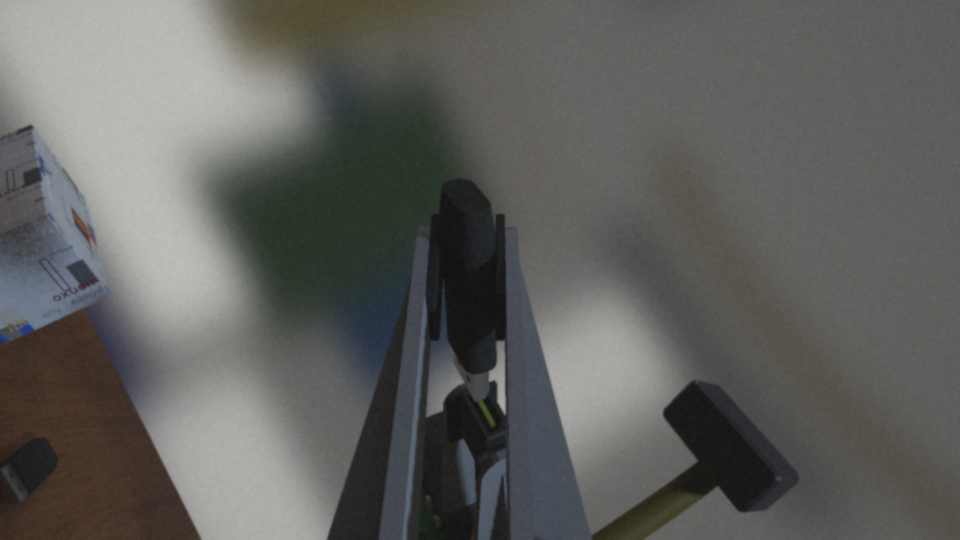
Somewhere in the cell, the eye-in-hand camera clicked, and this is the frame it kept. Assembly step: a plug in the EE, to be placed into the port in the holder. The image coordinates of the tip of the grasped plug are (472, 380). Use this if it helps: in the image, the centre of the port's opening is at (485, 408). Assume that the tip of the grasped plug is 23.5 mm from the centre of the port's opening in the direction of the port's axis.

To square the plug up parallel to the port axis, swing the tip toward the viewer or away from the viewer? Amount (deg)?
Away, 10.0°
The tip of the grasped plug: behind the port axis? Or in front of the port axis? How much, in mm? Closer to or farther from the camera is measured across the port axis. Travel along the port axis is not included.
In front, 7 mm
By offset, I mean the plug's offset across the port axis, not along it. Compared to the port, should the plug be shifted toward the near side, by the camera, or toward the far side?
Toward the far side, 7 mm.
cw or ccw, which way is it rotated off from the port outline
cw
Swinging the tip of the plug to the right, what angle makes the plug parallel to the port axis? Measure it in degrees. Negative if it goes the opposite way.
-0.3
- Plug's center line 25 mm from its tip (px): (469, 296)
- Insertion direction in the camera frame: [0.01, 0.71, 0.71]
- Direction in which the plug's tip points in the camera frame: [0.02, 0.82, 0.57]
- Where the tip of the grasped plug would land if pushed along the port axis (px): (474, 432)
